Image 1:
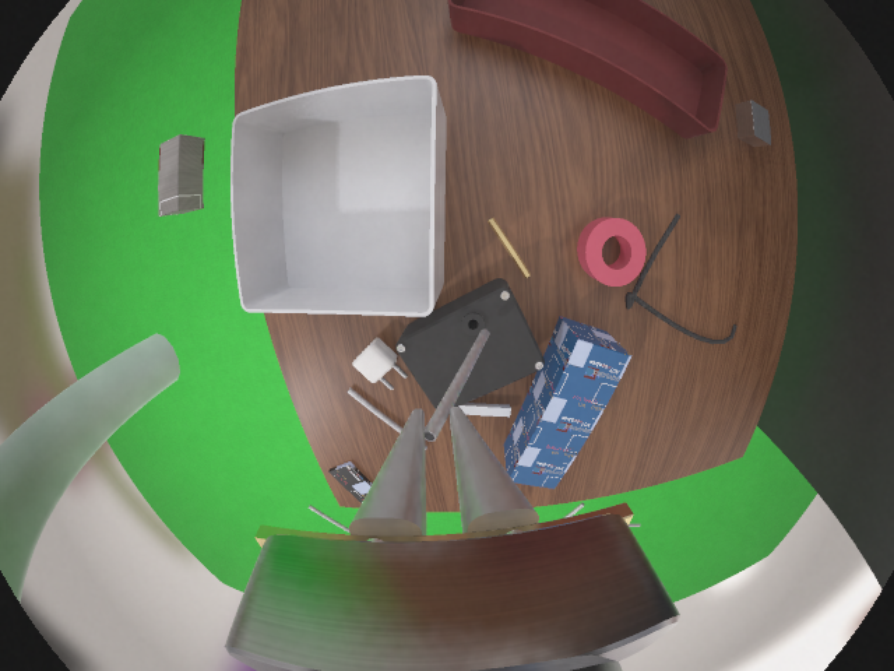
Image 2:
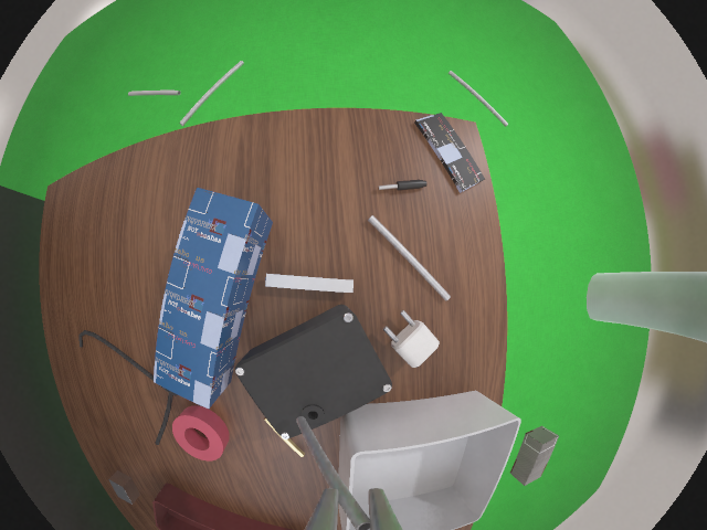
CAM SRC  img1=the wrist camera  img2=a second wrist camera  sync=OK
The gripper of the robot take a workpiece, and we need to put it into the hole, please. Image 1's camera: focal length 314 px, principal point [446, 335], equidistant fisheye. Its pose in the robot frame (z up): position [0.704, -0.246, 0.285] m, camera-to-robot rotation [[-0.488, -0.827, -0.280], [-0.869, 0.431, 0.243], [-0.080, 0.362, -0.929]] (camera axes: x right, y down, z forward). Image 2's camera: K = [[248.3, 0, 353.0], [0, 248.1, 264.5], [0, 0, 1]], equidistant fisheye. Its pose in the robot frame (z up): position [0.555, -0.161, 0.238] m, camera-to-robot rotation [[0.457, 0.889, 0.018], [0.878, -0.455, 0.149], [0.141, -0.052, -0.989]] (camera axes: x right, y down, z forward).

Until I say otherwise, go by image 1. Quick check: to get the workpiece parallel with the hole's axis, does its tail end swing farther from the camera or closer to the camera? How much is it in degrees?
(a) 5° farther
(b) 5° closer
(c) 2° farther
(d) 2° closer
b
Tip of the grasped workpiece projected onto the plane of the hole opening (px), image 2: [301, 412]
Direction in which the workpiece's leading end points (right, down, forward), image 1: [0.33, -0.44, 0.84]
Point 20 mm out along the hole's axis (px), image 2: [312, 430]
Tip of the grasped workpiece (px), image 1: [484, 333]
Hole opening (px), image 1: [473, 324]
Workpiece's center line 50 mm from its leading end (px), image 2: [322, 460]
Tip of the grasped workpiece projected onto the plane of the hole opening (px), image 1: [484, 327]
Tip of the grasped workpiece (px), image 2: [300, 420]

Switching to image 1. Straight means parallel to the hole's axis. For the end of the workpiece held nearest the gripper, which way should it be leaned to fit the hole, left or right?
right

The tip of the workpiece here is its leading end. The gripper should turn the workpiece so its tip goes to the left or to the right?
So the tip goes to the left.

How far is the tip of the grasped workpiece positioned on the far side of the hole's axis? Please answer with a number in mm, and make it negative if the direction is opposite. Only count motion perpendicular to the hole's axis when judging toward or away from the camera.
2.8
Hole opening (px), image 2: [313, 415]
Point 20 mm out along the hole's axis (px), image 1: [473, 334]
